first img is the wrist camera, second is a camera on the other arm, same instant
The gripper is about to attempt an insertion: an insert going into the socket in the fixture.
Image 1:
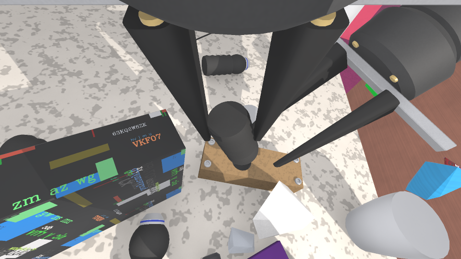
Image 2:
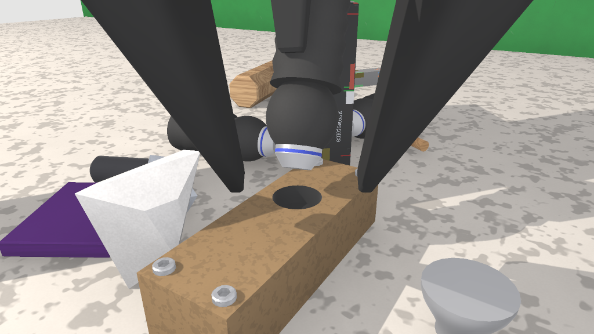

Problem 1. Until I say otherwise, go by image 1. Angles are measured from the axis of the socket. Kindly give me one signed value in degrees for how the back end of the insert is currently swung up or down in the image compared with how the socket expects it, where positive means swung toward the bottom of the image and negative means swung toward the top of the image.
+6°

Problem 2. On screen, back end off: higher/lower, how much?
Lower, 6°

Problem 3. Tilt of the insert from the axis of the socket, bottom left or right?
right

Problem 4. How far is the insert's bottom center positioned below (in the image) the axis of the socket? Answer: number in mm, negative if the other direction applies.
0.2

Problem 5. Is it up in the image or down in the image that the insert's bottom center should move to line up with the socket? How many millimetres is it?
up, 0.2 mm

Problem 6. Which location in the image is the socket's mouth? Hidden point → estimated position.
(241, 161)

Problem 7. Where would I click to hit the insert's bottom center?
(245, 155)

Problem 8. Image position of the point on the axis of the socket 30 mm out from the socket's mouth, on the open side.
(252, 146)

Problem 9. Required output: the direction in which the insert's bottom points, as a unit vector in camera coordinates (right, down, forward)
[0.23, 0.45, 0.86]

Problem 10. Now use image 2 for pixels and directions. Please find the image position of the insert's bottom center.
(296, 168)

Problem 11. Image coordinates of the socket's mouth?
(297, 196)

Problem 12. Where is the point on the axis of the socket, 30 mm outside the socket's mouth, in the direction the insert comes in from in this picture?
(296, 122)

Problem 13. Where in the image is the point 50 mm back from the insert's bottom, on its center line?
(311, 37)

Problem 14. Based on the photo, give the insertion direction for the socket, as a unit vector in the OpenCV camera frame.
[0.00, 0.91, 0.42]

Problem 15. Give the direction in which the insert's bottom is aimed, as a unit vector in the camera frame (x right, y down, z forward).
[-0.11, 0.99, -0.04]

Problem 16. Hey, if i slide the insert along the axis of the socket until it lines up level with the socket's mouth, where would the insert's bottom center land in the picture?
(296, 196)

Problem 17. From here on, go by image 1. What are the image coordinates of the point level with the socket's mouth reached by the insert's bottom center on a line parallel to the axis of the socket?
(241, 161)
